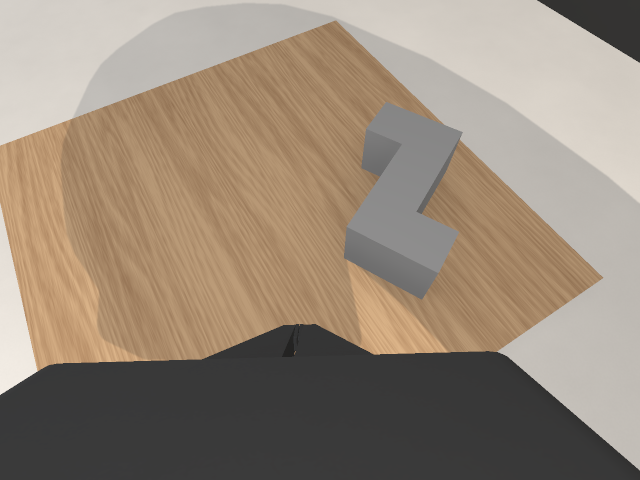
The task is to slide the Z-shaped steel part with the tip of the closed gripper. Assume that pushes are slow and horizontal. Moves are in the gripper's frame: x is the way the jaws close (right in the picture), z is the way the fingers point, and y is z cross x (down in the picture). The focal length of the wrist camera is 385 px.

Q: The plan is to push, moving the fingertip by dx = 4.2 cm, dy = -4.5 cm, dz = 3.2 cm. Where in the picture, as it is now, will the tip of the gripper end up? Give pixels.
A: [384, 219]

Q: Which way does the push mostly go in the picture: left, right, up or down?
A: up

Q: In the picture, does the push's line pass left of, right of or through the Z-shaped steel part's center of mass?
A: Through it

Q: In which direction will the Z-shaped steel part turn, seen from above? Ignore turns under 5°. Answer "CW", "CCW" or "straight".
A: straight

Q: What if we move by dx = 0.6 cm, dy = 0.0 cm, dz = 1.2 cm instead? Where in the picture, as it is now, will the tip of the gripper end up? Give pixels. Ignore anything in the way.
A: [315, 321]
